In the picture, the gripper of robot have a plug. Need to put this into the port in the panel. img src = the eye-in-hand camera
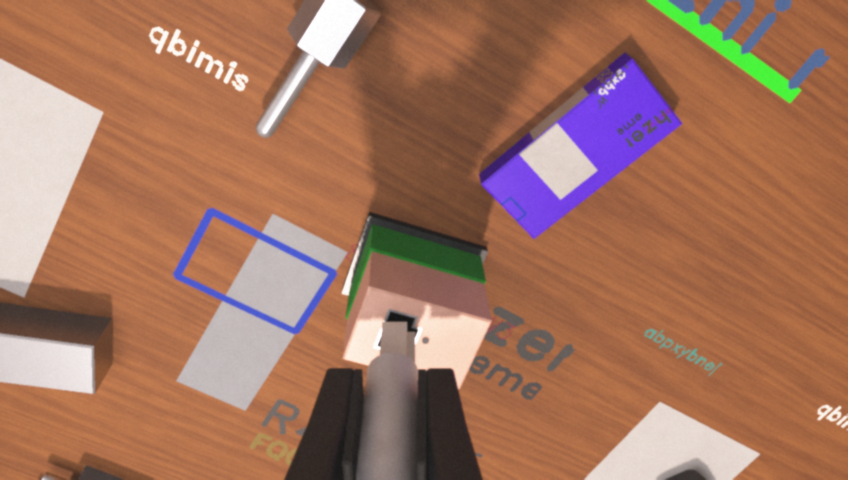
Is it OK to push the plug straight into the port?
No. Swing the plug's back end 2° nearer to the camera, pivoting on its tip. Twist it 19° clockwise, as seen from its back end. Then push it straight in.
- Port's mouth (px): (395, 332)
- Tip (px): (395, 338)
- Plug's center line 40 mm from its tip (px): (388, 452)
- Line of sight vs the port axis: 35°
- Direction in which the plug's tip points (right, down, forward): [0.00, -0.50, 0.87]
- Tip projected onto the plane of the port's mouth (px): (395, 332)
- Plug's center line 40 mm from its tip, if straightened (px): (393, 446)
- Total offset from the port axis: 0.2 mm
